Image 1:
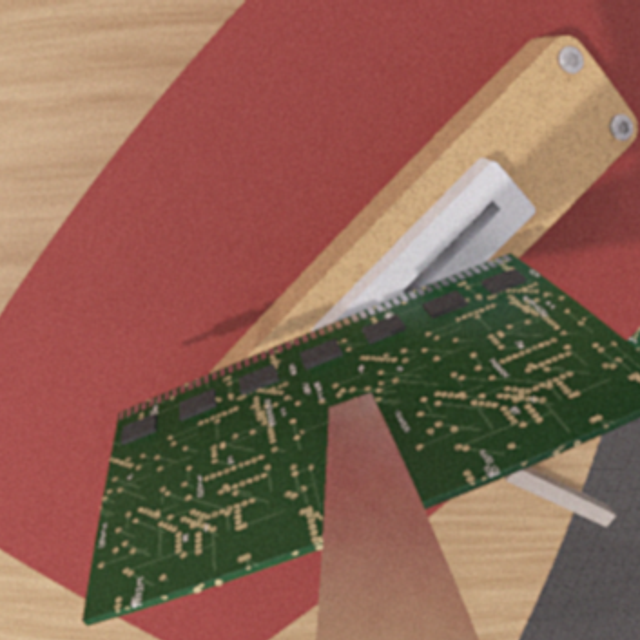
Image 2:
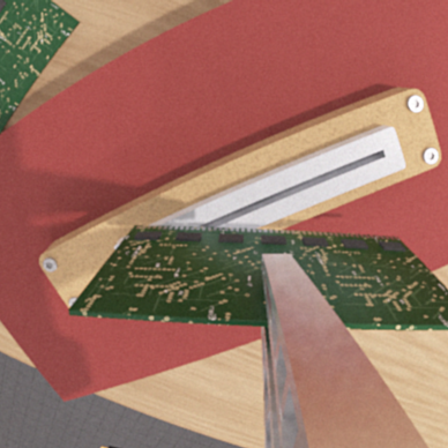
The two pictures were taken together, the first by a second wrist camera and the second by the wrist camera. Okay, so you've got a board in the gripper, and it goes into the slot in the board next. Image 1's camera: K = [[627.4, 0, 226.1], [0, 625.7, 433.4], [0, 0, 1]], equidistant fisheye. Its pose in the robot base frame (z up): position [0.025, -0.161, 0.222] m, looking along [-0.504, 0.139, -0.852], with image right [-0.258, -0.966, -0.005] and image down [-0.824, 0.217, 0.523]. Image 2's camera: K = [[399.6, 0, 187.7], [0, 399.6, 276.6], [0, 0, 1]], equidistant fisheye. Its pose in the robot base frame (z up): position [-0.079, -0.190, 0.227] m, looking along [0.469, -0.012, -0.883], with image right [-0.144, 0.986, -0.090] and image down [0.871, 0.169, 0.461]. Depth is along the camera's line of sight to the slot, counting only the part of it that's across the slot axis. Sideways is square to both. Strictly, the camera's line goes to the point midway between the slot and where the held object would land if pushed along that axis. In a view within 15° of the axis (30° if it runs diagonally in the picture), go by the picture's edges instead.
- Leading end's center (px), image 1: [314, 332]

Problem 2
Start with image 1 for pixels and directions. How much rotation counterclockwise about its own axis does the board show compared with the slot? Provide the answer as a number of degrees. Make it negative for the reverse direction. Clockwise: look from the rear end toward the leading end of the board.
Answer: -26

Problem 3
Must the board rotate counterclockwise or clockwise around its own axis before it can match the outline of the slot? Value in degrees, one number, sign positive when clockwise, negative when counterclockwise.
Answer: -26
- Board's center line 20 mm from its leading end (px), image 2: [273, 251]
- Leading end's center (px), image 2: [269, 231]
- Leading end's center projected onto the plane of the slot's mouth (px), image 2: [268, 229]

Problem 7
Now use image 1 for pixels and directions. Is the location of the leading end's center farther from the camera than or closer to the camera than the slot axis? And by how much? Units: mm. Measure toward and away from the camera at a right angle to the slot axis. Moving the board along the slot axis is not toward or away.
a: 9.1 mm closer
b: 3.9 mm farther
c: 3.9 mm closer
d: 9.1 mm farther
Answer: a

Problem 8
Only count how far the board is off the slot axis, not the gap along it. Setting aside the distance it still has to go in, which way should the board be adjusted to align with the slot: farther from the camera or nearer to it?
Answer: Farther
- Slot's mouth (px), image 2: [258, 204]
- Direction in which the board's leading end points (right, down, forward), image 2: [0.12, -0.42, 0.90]
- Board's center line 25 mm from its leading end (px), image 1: [336, 385]
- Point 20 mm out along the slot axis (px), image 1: [359, 397]
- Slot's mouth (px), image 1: [344, 357]
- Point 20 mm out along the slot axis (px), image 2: [263, 223]

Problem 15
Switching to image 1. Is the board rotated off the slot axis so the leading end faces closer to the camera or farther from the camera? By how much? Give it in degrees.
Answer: Closer, 2°

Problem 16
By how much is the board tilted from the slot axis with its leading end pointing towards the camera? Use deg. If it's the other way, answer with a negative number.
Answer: 2

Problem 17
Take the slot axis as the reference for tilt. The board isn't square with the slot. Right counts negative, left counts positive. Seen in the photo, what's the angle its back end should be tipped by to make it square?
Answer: 2°
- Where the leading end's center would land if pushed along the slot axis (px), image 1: [313, 329]
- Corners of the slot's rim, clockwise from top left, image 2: [138, 253], [380, 150], [383, 158], [142, 259]
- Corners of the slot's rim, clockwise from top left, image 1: [206, 484], [489, 203], [497, 213], [215, 490]
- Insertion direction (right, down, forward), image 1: [0.01, -0.52, 0.85]

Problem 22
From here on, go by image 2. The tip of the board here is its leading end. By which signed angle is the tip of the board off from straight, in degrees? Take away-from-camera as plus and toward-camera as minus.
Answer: +3°

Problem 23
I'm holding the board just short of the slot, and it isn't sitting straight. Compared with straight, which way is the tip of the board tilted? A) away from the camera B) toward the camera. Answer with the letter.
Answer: A
